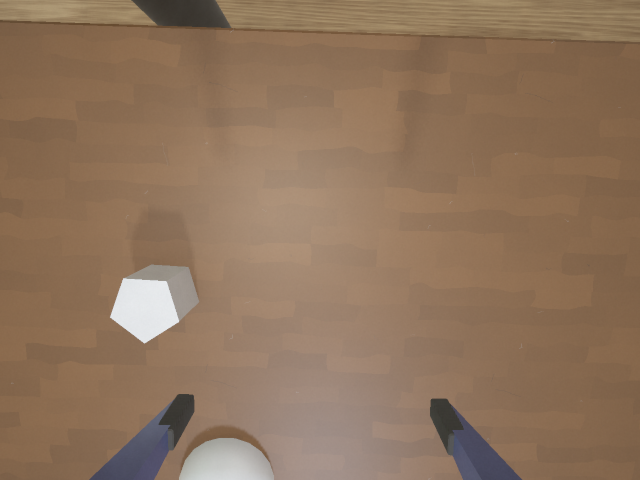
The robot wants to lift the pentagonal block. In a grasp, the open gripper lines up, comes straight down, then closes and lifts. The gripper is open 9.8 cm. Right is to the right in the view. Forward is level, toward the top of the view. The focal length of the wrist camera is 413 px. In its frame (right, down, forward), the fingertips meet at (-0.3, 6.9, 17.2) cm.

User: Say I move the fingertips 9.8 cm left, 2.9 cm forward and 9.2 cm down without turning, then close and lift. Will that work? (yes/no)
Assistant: yes
